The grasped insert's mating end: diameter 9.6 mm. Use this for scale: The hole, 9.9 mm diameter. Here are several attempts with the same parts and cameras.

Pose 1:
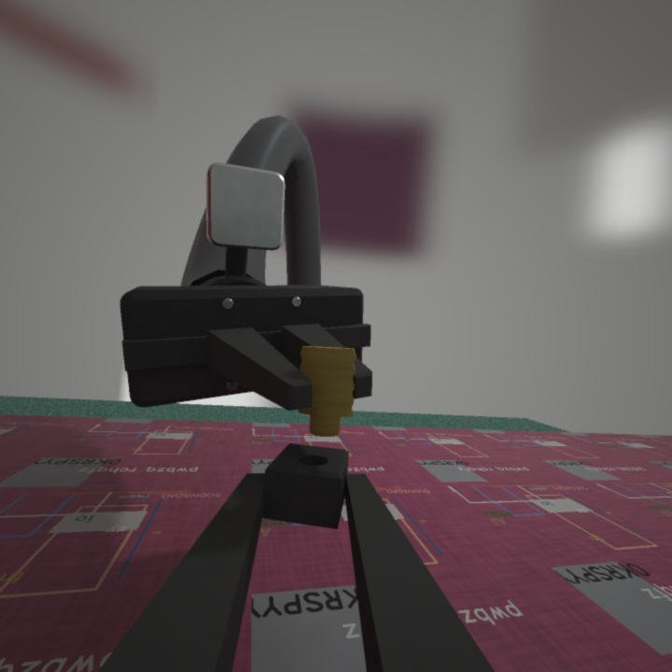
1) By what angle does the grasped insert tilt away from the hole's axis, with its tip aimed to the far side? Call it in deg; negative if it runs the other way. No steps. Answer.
2

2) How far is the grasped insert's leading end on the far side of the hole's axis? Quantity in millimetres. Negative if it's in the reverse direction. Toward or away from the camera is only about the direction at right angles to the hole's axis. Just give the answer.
-6.6

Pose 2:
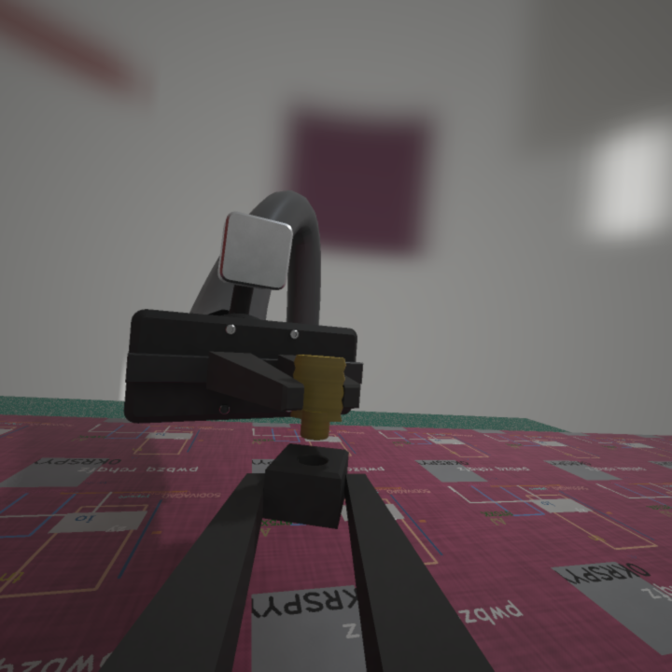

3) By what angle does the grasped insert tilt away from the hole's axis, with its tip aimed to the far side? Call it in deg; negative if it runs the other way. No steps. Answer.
0

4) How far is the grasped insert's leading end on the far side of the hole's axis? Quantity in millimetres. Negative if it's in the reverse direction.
0.0

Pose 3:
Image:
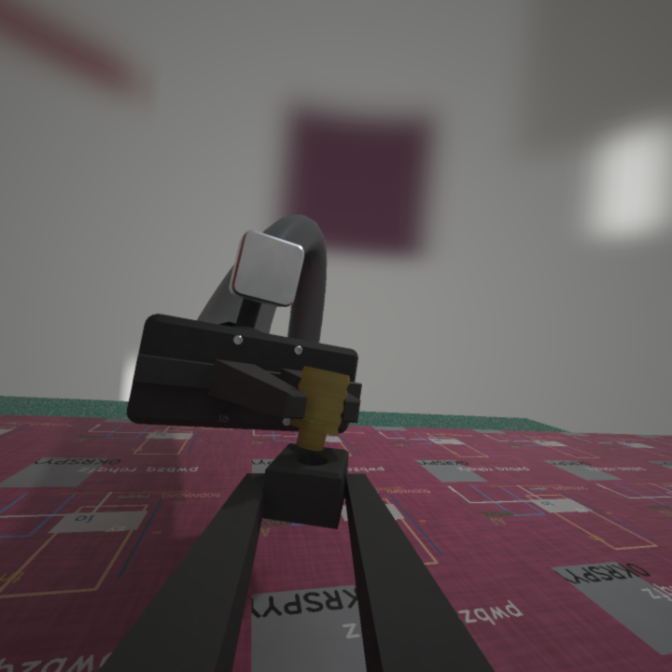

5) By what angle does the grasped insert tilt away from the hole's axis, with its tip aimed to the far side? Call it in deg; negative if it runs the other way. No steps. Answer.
-8

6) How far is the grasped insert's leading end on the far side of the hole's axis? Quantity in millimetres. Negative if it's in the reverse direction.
3.3

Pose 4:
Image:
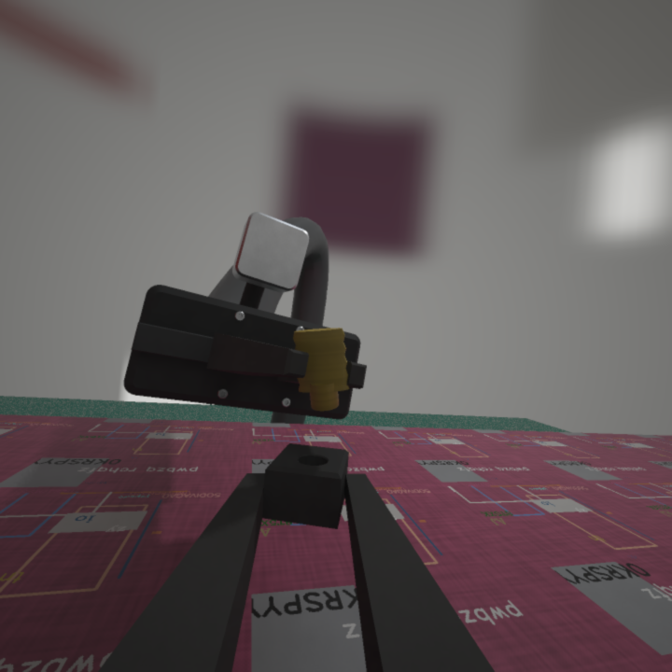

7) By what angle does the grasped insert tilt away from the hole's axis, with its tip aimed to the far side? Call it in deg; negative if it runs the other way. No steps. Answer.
9

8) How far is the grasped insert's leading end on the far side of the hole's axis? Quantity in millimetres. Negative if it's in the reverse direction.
3.8
